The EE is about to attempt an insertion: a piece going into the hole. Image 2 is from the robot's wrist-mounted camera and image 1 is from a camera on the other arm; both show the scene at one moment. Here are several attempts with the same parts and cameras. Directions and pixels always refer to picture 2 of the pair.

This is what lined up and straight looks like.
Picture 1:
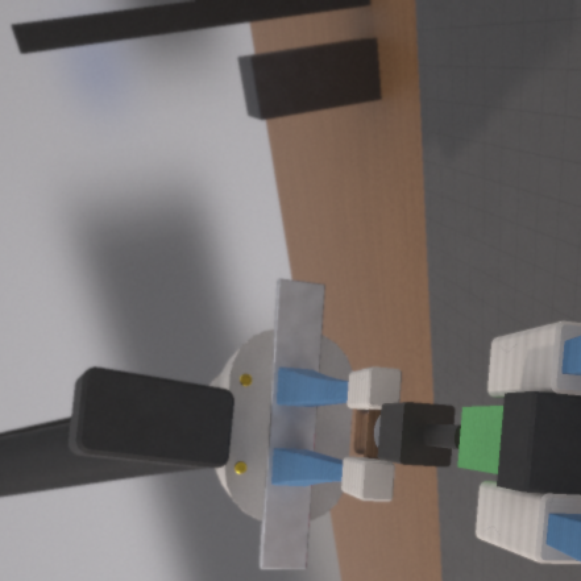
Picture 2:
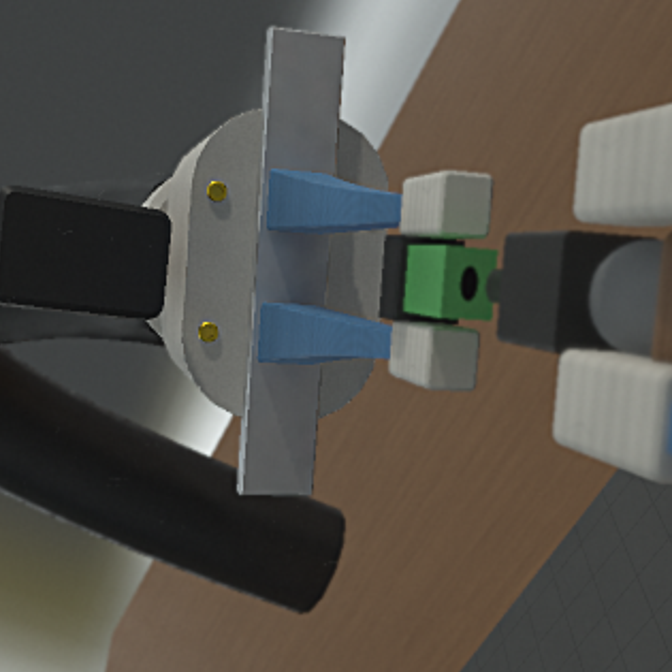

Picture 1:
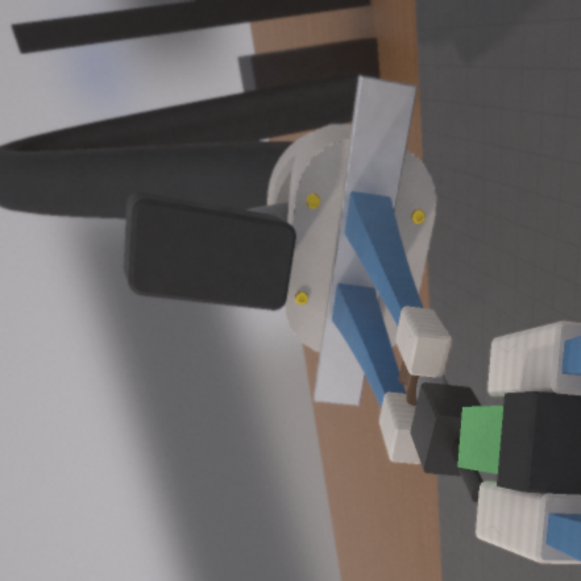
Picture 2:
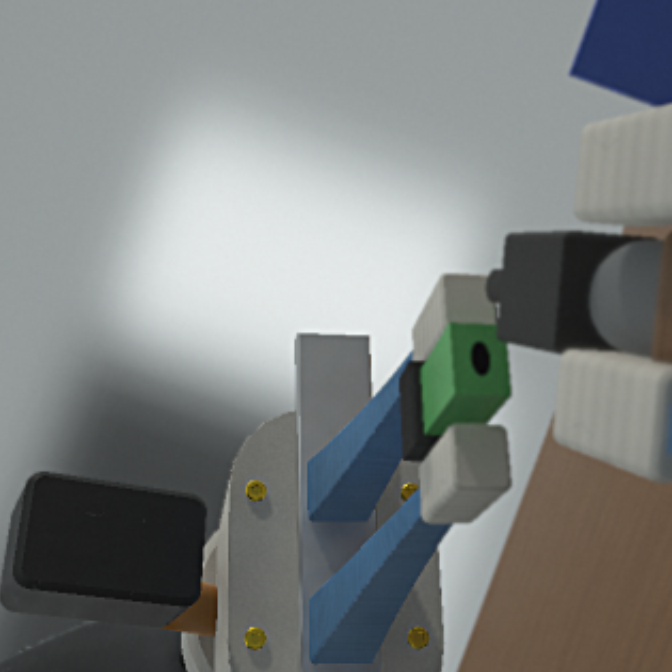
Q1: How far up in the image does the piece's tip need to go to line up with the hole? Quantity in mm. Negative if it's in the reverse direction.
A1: -8.9

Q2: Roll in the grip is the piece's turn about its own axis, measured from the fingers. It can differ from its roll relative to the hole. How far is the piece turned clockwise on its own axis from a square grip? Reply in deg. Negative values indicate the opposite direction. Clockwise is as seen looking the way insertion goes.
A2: 0.0
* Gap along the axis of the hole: 2.6 mm
